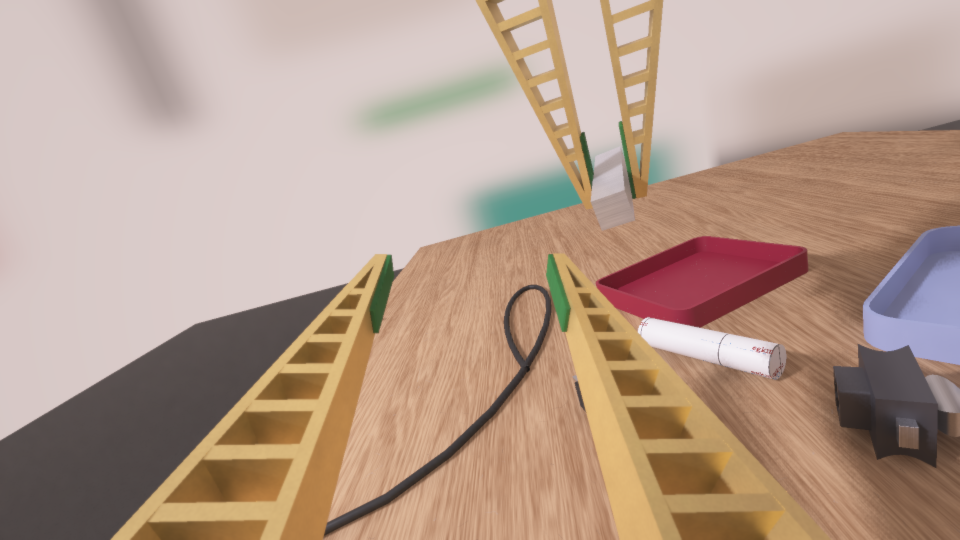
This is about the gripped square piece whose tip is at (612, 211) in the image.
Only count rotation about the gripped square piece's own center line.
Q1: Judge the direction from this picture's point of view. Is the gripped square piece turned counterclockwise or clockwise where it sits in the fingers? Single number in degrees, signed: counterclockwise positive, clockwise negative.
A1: 7.4
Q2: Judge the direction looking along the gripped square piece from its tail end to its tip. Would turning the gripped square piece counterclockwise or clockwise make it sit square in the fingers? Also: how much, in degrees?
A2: counterclockwise, 7.4°
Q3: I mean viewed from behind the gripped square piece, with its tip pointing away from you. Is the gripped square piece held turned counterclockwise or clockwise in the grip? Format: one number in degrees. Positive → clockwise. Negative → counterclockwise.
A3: 7.4
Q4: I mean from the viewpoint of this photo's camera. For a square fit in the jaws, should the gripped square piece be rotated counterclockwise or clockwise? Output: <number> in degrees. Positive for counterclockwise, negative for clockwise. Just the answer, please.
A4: -7.4
